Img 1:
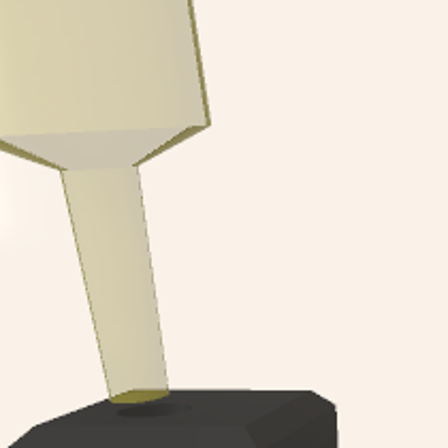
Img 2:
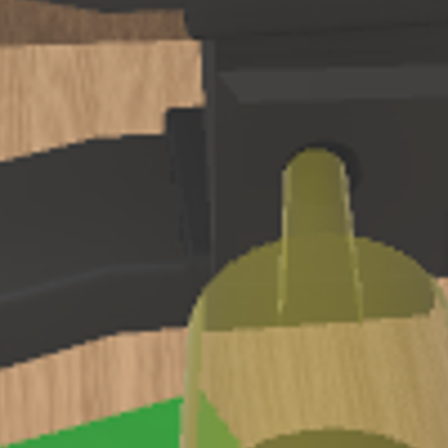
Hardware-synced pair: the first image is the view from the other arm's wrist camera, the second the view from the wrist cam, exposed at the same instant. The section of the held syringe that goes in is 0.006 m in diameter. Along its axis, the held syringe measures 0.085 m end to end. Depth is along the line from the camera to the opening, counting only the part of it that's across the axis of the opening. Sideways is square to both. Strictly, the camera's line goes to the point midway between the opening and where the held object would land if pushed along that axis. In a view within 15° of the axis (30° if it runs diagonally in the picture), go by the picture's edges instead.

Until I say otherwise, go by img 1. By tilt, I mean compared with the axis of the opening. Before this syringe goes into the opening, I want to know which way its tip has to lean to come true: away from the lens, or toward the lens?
Toward the lens
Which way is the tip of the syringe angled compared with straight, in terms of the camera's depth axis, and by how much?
Away from the camera, 2°
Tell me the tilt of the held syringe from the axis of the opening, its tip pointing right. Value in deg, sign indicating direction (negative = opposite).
+4
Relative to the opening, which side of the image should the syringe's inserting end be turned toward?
Left
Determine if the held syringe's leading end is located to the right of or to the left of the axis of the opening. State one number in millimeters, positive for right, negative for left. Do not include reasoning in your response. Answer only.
-1
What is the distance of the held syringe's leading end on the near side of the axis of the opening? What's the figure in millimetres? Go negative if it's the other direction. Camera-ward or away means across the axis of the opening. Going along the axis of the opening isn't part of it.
0
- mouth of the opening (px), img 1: (154, 410)
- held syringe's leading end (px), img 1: (140, 396)
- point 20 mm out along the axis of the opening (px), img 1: (134, 181)
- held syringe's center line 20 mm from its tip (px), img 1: (99, 166)
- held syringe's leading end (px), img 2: (315, 175)
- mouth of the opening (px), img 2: (323, 173)
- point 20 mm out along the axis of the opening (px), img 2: (346, 329)
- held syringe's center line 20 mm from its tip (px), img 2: (320, 321)
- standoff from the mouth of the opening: 1 mm
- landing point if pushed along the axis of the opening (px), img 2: (313, 165)
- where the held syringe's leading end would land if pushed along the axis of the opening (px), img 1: (141, 411)
